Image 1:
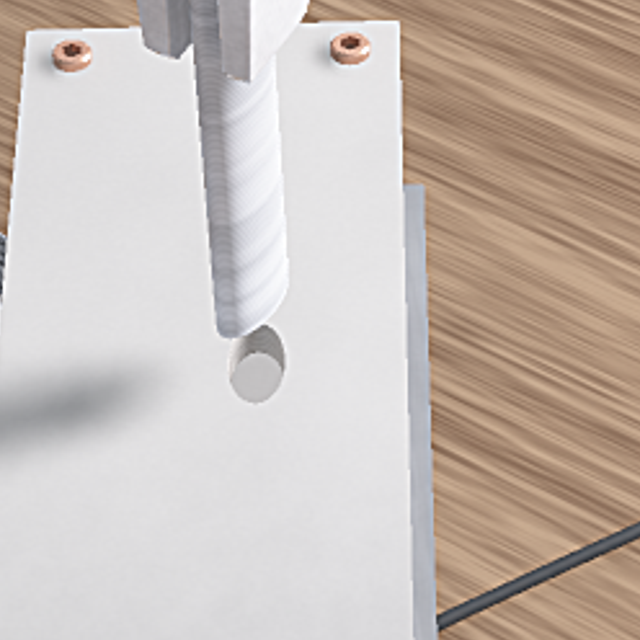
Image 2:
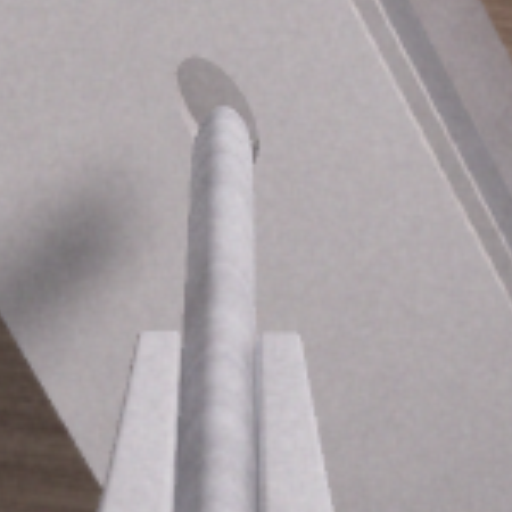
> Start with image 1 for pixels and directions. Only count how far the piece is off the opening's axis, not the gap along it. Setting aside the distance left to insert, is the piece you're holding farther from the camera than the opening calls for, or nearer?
Nearer
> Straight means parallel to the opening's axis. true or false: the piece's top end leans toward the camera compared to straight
true
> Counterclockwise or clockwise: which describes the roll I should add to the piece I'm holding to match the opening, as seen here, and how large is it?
Counterclockwise, 29°.
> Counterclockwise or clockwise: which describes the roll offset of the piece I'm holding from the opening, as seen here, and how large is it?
Clockwise, 29°.
